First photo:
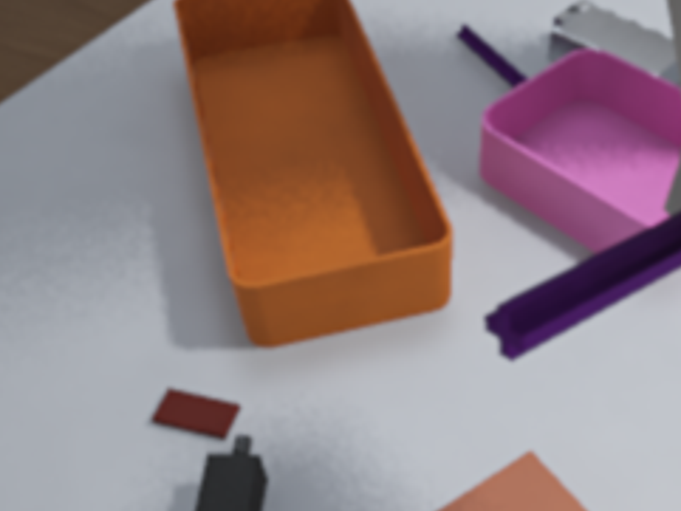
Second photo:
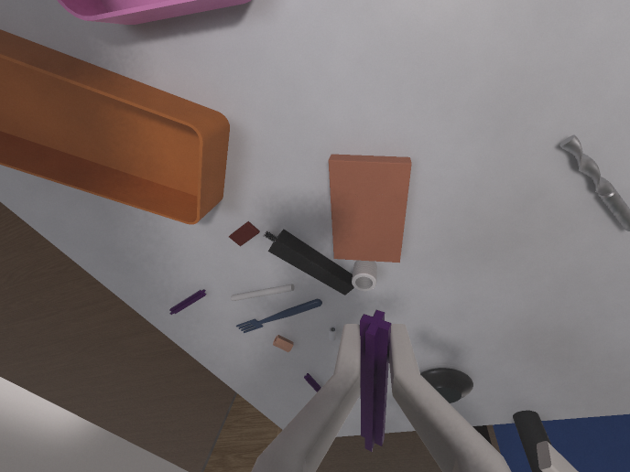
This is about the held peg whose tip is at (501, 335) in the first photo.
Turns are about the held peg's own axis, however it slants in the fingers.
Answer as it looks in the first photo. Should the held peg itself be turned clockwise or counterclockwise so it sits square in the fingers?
clockwise
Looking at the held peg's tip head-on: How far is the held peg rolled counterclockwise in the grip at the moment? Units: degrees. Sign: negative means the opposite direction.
23
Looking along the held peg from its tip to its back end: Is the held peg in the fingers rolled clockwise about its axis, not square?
no
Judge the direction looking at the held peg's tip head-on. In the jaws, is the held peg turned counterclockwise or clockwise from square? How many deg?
counterclockwise, 23°
